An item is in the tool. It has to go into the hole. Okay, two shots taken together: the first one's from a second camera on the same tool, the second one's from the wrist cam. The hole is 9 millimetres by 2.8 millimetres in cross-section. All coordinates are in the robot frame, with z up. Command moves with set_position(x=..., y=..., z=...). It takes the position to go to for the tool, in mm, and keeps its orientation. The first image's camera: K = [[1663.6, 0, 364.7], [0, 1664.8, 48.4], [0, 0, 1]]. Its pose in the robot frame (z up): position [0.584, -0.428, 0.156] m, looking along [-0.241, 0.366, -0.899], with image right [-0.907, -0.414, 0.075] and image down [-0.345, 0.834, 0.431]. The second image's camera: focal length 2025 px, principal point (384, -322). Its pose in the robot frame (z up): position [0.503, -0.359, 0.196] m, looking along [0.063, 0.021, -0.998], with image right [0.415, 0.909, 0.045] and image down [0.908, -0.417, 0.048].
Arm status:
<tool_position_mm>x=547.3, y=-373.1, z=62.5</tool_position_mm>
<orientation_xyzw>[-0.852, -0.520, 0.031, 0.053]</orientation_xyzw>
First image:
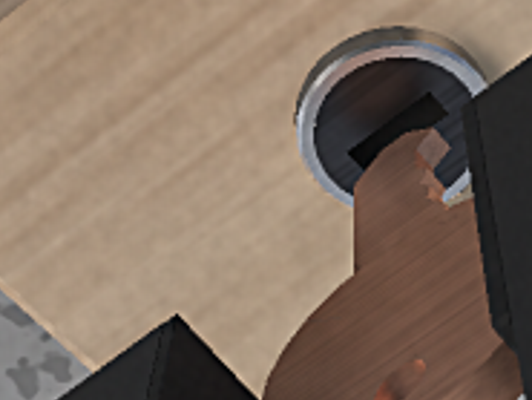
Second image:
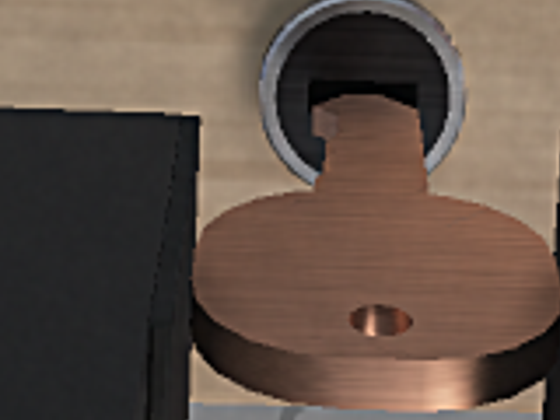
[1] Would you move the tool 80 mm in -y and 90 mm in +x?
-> set_position(x=637.3, y=-453.1, z=62.5)
